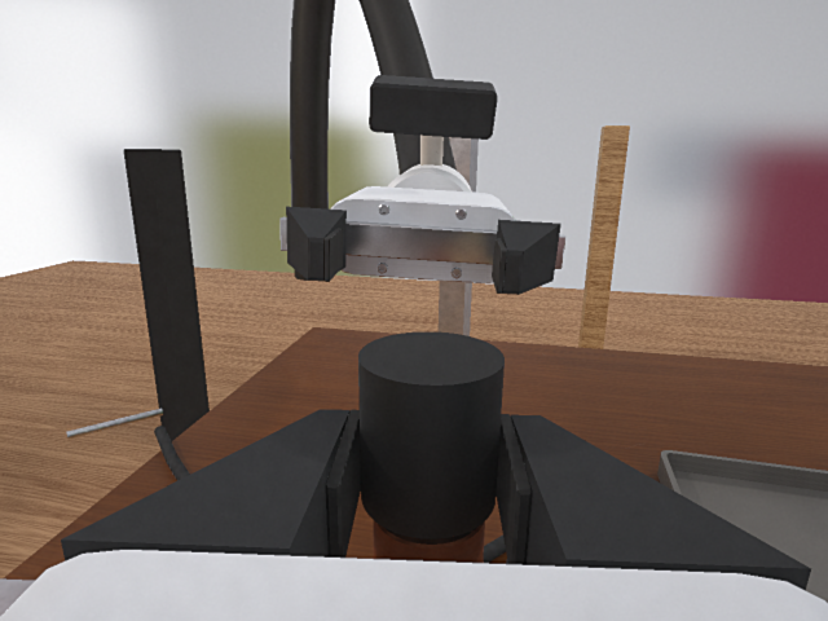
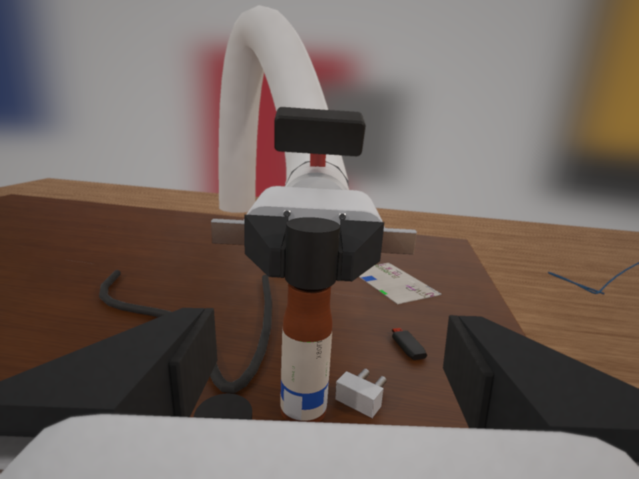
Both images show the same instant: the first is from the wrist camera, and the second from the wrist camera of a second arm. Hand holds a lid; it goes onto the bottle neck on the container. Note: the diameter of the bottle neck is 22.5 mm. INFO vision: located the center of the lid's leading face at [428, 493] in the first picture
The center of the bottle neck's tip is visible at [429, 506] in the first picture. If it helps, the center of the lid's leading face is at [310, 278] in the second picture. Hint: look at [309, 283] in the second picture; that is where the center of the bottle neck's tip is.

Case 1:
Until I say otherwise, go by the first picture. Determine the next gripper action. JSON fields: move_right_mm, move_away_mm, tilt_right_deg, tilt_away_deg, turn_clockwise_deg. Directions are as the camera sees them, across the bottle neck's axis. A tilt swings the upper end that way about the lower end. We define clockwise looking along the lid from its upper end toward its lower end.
{"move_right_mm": 0.3, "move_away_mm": 0.0, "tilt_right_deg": 0, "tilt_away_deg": 0, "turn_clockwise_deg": 0}
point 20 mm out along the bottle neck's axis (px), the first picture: [431, 416]
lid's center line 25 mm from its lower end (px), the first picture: [430, 377]
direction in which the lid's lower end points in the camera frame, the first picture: [-0.01, 0.96, 0.28]
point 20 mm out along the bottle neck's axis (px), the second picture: [311, 247]
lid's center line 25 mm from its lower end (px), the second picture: [312, 232]
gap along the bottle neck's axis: 2.9 mm
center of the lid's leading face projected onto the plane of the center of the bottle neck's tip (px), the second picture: [310, 283]
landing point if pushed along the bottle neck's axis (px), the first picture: [427, 506]
